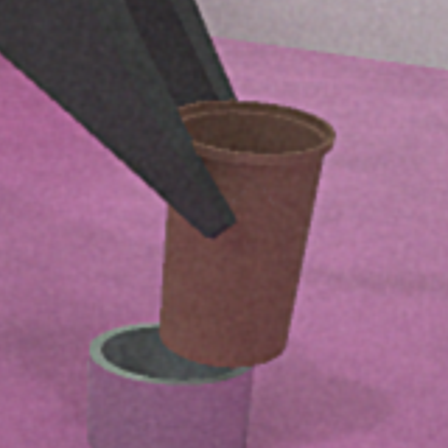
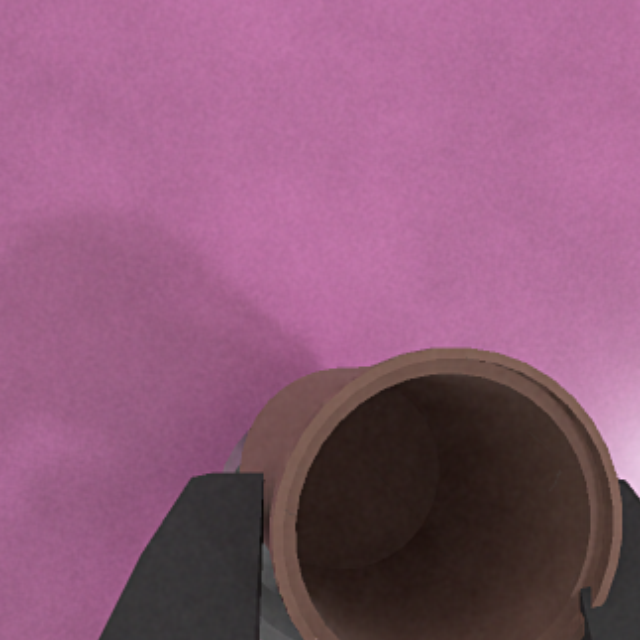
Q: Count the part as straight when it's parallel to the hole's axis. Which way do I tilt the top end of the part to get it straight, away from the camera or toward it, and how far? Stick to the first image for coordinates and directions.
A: Away from the camera, 7.1 degrees
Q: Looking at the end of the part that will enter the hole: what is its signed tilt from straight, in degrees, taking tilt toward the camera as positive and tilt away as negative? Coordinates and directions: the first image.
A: -7.1°
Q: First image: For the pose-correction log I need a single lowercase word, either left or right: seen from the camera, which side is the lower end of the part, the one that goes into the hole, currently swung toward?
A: left
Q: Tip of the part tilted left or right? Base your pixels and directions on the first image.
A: Left
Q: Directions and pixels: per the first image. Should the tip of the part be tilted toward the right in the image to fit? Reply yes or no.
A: yes
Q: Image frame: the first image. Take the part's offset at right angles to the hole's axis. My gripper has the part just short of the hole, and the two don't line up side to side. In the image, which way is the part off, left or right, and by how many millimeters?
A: Right, 11.4 mm
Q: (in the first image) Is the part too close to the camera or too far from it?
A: Too close
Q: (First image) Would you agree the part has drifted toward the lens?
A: Yes
